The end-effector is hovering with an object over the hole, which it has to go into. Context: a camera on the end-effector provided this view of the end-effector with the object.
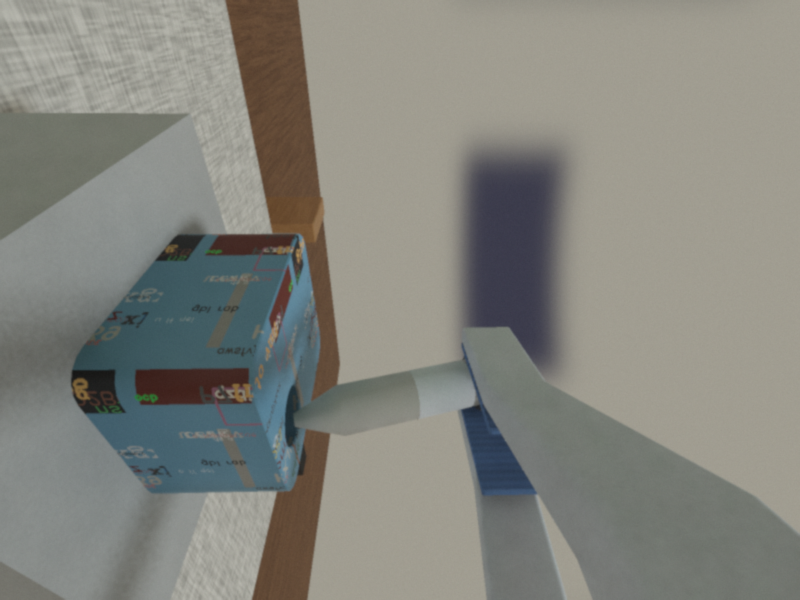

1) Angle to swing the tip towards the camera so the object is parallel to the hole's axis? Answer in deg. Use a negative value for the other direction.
-11.4
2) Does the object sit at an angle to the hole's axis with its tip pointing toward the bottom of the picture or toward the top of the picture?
Down
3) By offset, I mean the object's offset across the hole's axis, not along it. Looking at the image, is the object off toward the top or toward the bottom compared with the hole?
It's off toward the bottom of the image.
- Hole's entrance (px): [293, 415]
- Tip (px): [294, 420]
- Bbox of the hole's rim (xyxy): [285, 385, 299, 446]
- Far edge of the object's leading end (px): [294, 420]
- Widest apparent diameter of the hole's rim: 62 px
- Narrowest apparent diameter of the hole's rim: 14 px
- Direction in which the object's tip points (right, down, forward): [-0.95, 0.14, -0.26]
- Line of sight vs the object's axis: 88.1 deg
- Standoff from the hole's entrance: 1 mm
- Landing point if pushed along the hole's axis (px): [291, 420]
